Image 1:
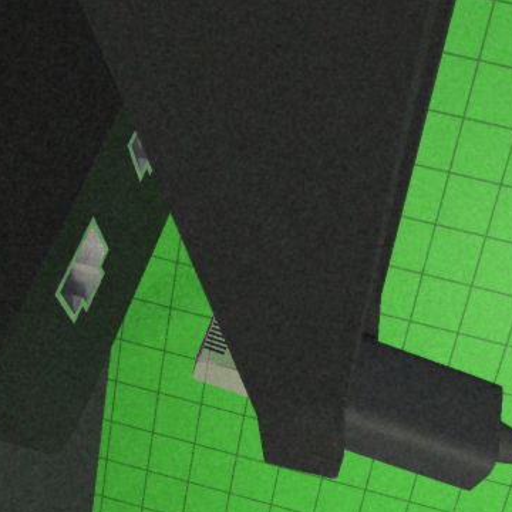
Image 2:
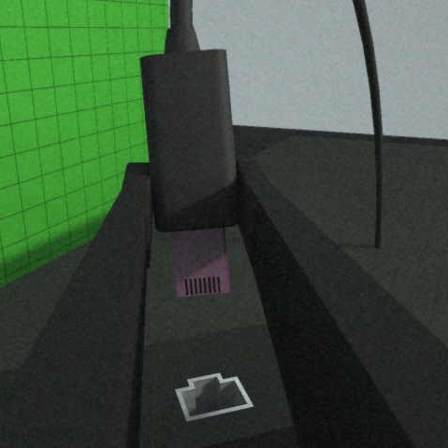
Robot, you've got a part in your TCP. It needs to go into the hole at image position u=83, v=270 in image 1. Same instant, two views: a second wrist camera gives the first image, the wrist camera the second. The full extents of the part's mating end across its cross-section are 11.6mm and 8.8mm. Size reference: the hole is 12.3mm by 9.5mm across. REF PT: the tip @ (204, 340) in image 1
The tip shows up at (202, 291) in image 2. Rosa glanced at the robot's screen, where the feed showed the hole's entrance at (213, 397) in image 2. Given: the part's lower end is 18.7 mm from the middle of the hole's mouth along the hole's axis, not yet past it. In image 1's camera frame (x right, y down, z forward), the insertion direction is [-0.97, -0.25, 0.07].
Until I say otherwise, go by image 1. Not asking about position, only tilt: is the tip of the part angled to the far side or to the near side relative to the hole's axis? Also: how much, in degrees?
11° to the near side
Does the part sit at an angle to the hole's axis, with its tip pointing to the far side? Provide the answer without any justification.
No
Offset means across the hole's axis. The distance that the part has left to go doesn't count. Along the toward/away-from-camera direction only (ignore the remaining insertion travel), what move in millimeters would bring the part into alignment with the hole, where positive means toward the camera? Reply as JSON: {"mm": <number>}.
{"mm": 9.6}
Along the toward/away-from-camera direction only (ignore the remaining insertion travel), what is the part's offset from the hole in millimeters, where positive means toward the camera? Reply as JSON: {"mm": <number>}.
{"mm": -9.6}
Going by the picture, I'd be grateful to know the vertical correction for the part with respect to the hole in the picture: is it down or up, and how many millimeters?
Up, 6.0 mm
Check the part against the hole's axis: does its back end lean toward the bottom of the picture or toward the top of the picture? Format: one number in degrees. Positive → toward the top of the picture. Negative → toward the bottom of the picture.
-5
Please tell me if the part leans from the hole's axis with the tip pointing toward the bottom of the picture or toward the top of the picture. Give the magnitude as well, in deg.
5° up
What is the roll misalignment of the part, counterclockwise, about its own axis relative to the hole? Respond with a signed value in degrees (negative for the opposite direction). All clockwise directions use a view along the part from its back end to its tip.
-13
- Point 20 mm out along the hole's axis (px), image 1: (205, 301)
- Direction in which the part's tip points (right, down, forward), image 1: [-0.94, -0.33, -0.13]
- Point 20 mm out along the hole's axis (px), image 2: (212, 314)
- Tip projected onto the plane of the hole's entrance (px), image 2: (204, 362)
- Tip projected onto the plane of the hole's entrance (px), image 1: (99, 313)
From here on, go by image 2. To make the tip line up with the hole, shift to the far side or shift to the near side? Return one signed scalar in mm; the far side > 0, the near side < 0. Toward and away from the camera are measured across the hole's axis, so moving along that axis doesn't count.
-11.2
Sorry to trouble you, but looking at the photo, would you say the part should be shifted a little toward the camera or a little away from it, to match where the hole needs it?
toward
